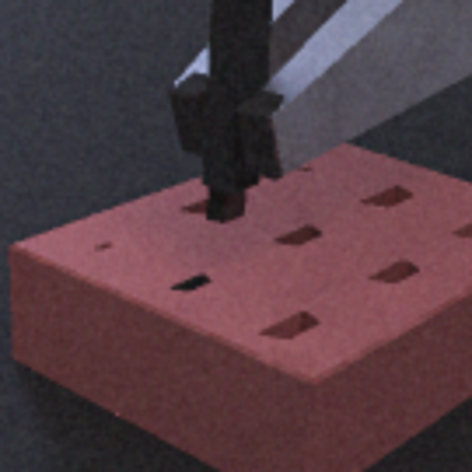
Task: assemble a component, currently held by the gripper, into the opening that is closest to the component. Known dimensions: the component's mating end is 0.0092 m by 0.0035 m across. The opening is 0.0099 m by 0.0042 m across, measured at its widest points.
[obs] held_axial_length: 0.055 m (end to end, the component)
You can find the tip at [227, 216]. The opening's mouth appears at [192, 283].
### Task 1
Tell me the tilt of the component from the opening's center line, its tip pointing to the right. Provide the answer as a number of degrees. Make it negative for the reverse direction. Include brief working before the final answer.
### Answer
Tip at [227, 216]
30 mm back along its center line: [238, 66]
If it were straight, that would be at [232, 64]
The difference has a component of 5.5 px to the right
At about 5.49 px/mm, that's 5.5 / 5.49 = 1.0 mm
Its tail end leans asin(1.0 / 30) = 2° that way, so its tip points to the left
Answer: -2
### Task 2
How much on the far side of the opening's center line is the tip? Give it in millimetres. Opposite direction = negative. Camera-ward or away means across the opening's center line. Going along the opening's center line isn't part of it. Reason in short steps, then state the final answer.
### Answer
Tip at [227, 216], opening at [192, 283]
Gap along the axis ≈ 14.5 mm
Pushed straight in, it lands at [224, 285]
Its miss has a component of 0.2 px nearer to the camera
Scale that way ≈ 2.17 px/mm
Offset = 0.2 / 2.17 = 0.1 mm
Answer: -0.1
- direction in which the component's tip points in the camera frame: [0.02, 0.85, 0.53]
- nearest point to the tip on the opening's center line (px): [194, 215]
